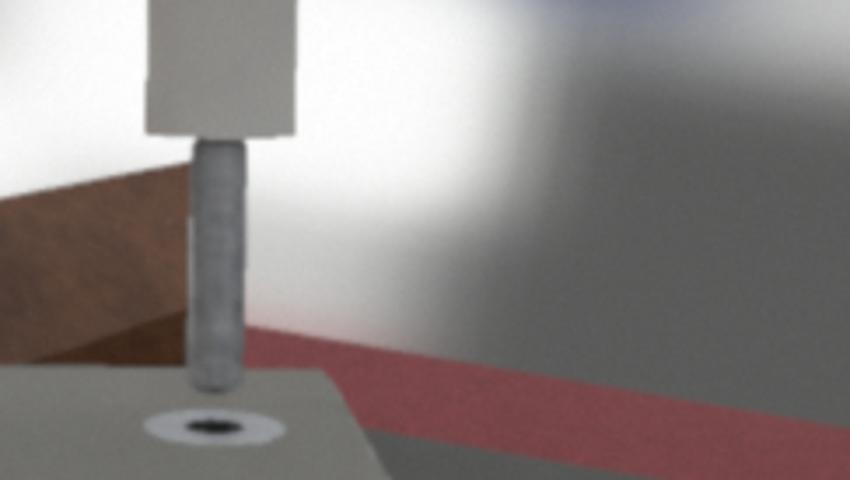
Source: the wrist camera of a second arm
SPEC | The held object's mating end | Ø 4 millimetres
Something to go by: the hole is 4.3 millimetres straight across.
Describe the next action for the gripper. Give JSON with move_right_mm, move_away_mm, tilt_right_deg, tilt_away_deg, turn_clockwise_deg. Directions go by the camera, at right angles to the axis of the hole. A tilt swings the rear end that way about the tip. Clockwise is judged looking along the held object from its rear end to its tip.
{"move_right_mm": 0.0, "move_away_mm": 0.0, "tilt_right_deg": 0, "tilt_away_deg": 0, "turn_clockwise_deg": 0}
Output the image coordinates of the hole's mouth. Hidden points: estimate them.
[214, 427]
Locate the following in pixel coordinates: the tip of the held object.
[214, 389]
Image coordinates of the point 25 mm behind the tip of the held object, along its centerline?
[221, 34]
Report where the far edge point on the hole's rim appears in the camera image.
[214, 420]
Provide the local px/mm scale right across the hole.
14.1
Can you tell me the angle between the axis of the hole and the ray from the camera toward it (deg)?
76°
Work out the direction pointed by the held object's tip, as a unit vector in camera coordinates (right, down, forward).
[-0.01, 0.99, 0.11]
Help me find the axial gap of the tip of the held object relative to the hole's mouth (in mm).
2.7 mm
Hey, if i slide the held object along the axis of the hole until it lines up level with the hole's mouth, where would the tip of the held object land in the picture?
[214, 427]
